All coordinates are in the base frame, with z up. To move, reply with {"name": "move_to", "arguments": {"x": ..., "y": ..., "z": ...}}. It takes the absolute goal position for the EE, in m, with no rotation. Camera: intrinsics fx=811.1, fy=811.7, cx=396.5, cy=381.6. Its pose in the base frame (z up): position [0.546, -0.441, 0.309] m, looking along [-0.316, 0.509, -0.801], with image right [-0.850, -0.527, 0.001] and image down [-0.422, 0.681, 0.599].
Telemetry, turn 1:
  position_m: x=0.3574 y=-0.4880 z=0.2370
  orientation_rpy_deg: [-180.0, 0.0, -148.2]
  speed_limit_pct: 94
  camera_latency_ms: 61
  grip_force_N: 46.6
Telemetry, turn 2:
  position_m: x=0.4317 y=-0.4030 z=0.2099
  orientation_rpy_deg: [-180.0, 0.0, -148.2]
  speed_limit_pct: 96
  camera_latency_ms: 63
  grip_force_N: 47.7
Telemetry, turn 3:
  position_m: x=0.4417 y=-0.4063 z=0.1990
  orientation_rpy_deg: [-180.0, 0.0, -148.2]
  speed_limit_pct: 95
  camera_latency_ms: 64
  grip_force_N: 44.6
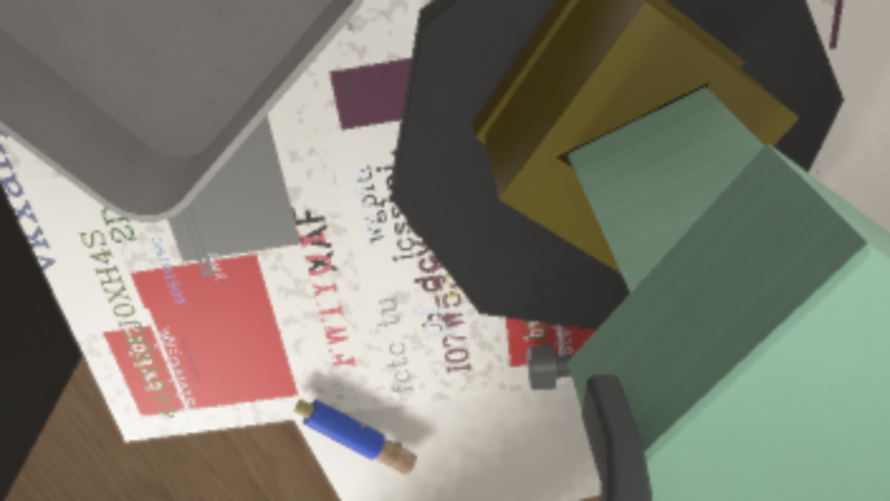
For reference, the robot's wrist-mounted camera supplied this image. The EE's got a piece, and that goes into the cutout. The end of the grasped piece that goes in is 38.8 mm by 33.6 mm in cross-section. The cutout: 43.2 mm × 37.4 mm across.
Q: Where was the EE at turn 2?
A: x=0.4317 y=-0.4030 z=0.2099
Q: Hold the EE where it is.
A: {"name": "move_to", "arguments": {"x": 0.4417, "y": -0.4063, "z": 0.1990}}
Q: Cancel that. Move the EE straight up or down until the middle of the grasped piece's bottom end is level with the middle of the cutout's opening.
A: {"name": "move_to", "arguments": {"x": 0.4417, "y": -0.4063, "z": 0.1988}}
